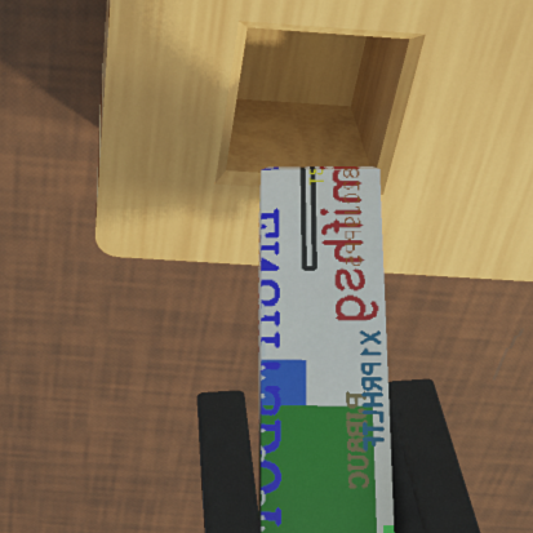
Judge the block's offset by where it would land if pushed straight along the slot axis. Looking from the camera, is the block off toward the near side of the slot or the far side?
Far side

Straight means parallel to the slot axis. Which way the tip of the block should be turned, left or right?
It should be turned to the left.

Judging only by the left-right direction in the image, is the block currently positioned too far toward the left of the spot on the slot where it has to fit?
Yes

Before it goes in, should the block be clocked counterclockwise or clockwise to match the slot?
clockwise

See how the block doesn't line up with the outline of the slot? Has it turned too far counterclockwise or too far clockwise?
counterclockwise

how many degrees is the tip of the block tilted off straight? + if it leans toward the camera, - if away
+28°
